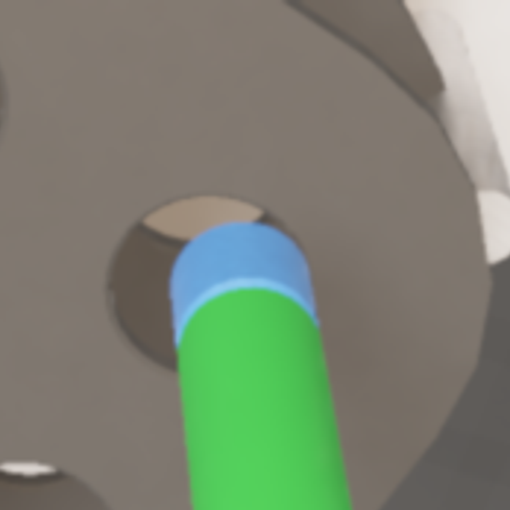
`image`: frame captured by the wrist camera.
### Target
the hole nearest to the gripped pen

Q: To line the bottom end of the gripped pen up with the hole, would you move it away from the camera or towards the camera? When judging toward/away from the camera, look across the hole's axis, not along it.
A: Away
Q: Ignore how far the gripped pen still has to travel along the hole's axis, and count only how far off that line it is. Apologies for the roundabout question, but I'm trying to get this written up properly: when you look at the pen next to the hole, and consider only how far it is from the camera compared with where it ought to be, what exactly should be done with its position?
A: Move it farther from the camera
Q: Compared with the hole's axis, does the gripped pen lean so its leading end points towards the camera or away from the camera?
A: Towards
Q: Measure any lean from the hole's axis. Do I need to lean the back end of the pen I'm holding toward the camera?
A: Yes.
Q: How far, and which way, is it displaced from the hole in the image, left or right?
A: 1.9 mm right
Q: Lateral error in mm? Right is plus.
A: 1.9 mm
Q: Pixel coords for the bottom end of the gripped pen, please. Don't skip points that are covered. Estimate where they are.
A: (239, 277)
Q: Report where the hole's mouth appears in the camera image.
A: (209, 291)
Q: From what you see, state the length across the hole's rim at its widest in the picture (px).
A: 197 px
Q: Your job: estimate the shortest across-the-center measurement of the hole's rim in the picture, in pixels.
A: 180 px
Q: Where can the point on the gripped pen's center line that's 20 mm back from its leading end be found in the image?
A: (264, 457)
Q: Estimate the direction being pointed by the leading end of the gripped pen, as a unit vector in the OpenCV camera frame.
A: [-0.12, -0.63, 0.77]
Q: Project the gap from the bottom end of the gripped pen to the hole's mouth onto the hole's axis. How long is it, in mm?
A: 11.3 mm
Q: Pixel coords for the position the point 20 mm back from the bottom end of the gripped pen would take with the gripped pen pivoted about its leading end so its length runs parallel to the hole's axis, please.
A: (257, 439)
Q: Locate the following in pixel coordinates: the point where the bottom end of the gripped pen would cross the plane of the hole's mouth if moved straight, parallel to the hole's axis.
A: (231, 199)
